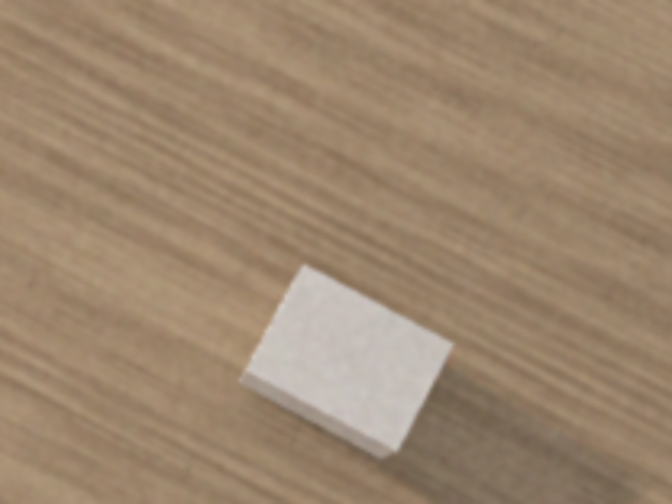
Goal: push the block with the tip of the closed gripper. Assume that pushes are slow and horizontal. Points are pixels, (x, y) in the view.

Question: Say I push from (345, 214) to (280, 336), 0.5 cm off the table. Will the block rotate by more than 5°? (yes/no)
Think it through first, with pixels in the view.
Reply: In the view, it goes mostly down.
The center of mass is at (343, 363). Projected to the push's height, it's at (339, 367).
The push's line passes left of the center of mass.
Pushing down, left of the center of mass, turns it counterclockwise.
Answer: yes
